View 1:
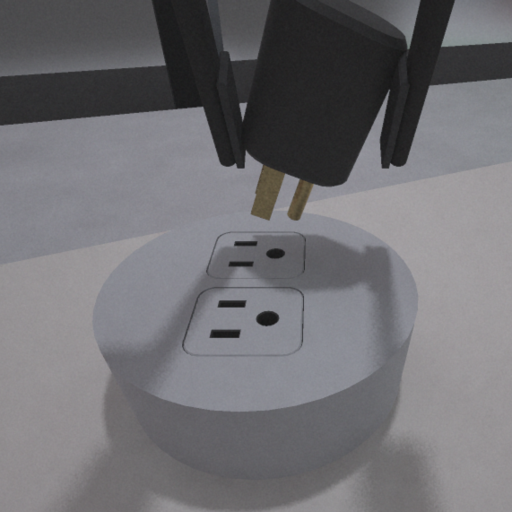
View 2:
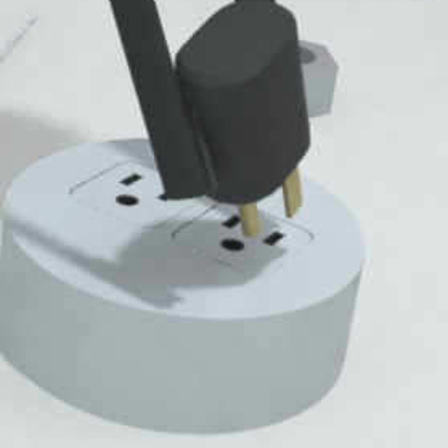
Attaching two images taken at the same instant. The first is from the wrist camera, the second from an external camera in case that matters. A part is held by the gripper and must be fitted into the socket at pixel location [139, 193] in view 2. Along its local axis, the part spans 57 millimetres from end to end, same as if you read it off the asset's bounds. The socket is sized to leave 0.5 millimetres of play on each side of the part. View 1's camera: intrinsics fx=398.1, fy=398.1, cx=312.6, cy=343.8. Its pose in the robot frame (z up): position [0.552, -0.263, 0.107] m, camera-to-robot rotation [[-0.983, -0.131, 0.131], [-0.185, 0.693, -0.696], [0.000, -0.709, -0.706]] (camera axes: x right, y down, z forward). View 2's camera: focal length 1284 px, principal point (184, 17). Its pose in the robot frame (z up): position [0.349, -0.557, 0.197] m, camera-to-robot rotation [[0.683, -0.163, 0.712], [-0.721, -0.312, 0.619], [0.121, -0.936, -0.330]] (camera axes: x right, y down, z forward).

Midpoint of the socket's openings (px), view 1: (246, 318)
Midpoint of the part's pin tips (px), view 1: (276, 211)
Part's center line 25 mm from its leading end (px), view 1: (301, 139)
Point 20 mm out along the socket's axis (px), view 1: (237, 257)
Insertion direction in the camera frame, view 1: [0.00, 0.71, 0.71]
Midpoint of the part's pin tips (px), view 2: (263, 217)
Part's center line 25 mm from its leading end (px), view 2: (251, 142)
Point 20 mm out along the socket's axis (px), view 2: (147, 127)
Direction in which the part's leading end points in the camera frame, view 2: [0.15, 0.82, 0.56]
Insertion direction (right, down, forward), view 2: [-0.12, 0.94, 0.33]
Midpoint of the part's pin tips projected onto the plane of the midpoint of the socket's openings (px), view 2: (256, 256)
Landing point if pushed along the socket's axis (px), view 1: (278, 241)

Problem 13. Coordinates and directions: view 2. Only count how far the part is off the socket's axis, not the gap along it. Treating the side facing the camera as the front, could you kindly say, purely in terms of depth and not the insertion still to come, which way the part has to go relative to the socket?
Toward the back

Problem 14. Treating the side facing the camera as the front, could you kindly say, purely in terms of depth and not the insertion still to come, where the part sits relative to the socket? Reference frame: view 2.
In front of it

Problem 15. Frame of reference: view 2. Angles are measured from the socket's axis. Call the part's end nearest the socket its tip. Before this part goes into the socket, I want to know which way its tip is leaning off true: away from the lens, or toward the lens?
Away from the lens

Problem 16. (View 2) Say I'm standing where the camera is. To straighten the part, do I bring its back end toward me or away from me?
Away

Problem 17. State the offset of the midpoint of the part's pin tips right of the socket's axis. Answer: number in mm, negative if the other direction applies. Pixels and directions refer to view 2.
+33.4

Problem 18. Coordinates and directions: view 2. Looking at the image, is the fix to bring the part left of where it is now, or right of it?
The fix is to bring it left.

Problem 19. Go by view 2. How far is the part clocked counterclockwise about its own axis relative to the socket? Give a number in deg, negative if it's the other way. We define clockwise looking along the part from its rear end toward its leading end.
0

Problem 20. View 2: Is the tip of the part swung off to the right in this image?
Yes.
